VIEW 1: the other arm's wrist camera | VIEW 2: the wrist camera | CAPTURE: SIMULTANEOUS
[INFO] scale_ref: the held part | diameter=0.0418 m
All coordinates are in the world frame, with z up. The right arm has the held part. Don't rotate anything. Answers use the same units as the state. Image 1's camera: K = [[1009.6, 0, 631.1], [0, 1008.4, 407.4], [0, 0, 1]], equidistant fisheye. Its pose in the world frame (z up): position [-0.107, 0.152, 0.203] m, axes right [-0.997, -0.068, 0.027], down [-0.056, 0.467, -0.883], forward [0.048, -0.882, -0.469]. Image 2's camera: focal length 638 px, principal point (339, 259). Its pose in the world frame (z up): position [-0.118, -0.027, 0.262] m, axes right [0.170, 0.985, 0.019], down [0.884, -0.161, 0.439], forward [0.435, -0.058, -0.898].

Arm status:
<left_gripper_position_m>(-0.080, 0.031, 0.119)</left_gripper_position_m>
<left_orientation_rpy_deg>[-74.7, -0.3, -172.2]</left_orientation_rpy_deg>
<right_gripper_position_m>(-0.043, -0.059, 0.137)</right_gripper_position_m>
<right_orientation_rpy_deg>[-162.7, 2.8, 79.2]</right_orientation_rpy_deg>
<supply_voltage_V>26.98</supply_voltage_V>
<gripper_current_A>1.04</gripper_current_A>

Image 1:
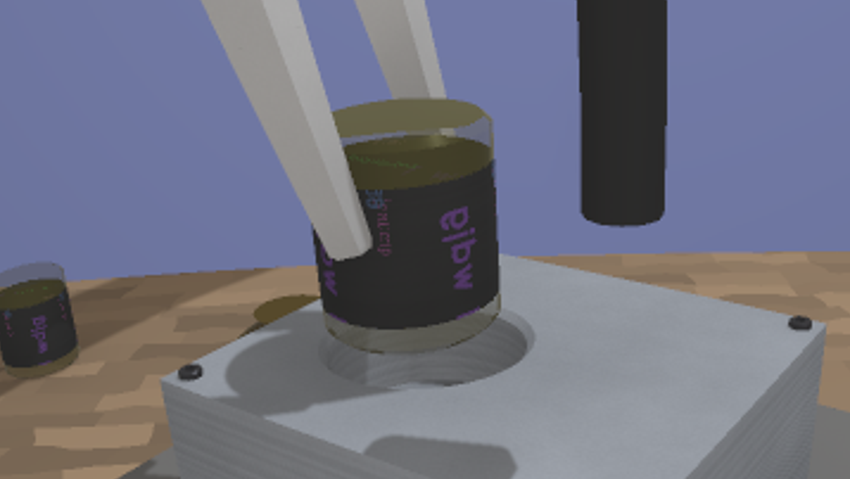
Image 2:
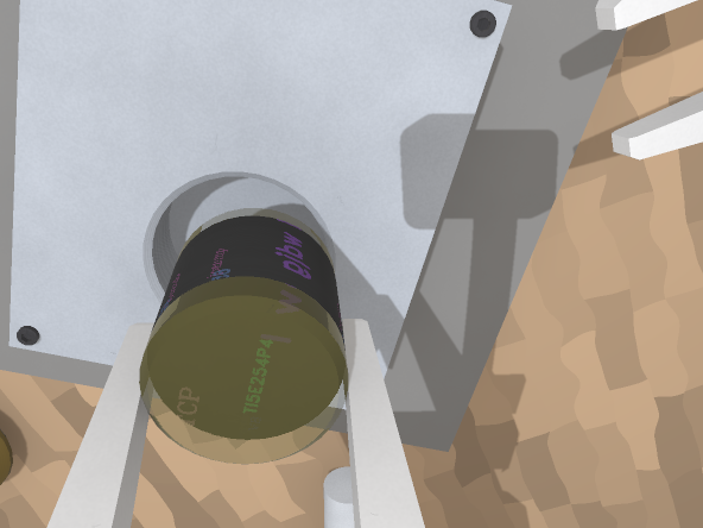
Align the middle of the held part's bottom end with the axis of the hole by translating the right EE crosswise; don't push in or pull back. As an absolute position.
(-0.044, -0.064, 0.137)
